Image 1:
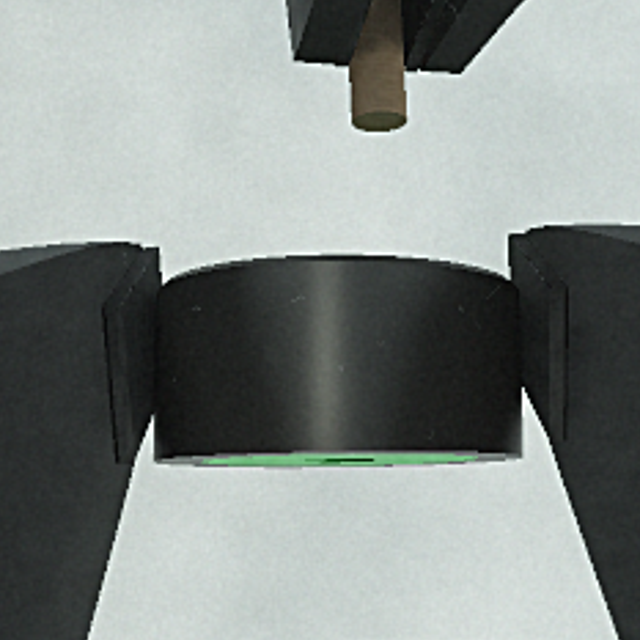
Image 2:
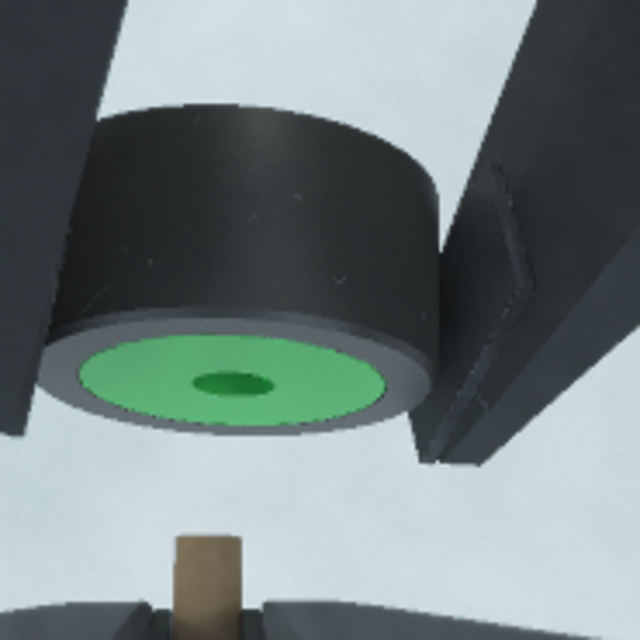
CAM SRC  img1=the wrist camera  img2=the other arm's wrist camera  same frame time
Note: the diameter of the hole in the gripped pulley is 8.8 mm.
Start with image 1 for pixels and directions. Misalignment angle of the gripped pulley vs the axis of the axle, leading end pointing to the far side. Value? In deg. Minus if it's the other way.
-4
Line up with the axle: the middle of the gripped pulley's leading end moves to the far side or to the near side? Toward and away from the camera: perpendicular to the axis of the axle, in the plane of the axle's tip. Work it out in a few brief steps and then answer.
Image 1: leading end at x=340, y=290, axle at x=379, y=122
Image 2: leading end at x=233, y=384, axle at x=208, y=538
Let g be the gap along the axis, d the offset away from image 1's camera, and s the offset to the right in image 1
s ≈ -5.6 mm
In image 1 it looks 20.1 mm out along the axis: 0.93 g + 0.37 d + 0.01 s = 20.1
In image 2 it looks 16.3 mm out along the axis: 0.99 g - 0.12 d + 0.03 s = 16.3
Solving: g = 17.8 mm, d = 9.7 mm
Answer: near side
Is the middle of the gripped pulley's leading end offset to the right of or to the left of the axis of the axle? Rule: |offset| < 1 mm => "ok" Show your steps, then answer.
Leading end at x=340, y=290, axle at x=379, y=122
Gap along the axis ≈ 17.8 mm
Pushed straight on, it lands at x=334, y=153
Its miss has a component of 46.2 px left
Scale that way ≈ 8.22 px/mm
Offset = 46.2 / 8.22 = 5.6 mm
Answer: left
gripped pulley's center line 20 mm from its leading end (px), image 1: x=340, y=455
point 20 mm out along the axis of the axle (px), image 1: x=387, y=286
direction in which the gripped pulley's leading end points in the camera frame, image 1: [-0.02, -0.98, 0.18]
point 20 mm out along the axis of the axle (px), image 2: x=208, y=337
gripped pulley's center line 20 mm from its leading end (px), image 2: x=237, y=205
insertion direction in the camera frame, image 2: [0.01, 1.00, -0.06]
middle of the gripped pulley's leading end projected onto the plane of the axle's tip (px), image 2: x=233, y=551
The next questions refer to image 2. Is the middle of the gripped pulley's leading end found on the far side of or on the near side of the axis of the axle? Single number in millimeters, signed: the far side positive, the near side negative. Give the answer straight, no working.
11.0
